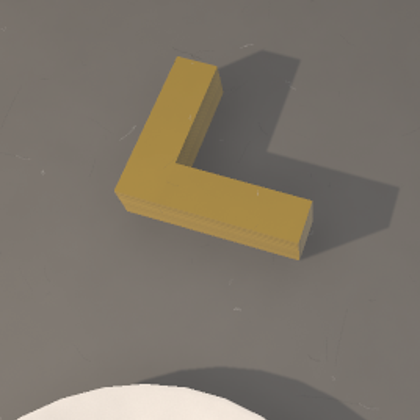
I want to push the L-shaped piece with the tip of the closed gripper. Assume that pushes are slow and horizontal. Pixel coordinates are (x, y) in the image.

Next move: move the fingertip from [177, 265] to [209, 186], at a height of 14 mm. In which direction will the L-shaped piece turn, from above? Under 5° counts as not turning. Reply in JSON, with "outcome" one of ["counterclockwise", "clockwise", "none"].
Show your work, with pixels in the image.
In the image, it goes mostly up.
The center of mass is at [202, 171].
The push's line passes right of the center of mass.
Pushing up, right of the center of mass, turns it counterclockwise.
Answer: {"outcome": "counterclockwise"}
